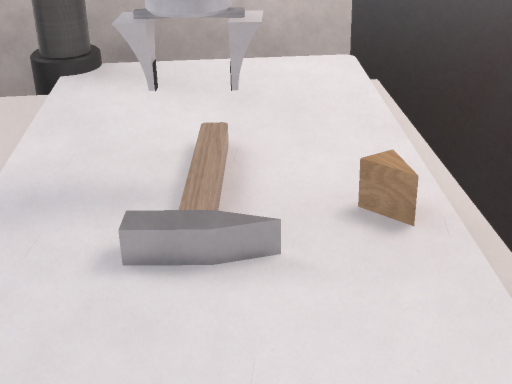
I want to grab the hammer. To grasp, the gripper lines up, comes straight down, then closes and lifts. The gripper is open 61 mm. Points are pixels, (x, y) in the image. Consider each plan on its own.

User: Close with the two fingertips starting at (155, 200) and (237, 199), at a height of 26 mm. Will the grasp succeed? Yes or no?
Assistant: No

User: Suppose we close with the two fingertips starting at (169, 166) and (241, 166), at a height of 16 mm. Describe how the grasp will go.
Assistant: It swings in the fingers, since they grip too far from its center of mass.

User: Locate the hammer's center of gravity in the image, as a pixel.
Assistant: (189, 229)

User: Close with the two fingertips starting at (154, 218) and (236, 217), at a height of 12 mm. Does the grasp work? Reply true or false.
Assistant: true
